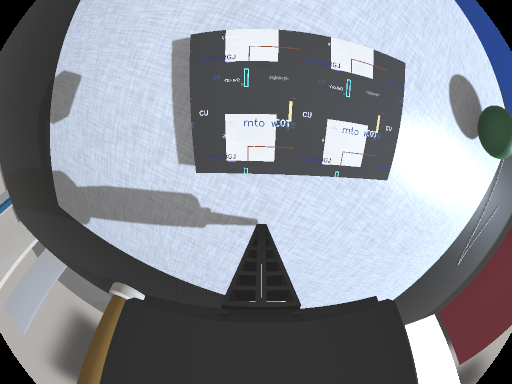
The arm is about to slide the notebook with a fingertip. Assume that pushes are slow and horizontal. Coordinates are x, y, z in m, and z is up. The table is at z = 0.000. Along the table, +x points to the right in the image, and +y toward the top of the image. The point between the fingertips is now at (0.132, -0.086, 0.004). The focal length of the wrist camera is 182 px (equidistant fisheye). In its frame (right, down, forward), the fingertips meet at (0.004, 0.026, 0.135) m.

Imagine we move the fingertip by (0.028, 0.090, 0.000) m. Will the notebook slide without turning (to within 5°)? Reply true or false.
true

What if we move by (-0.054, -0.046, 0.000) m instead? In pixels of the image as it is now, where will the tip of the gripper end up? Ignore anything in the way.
(203, 261)
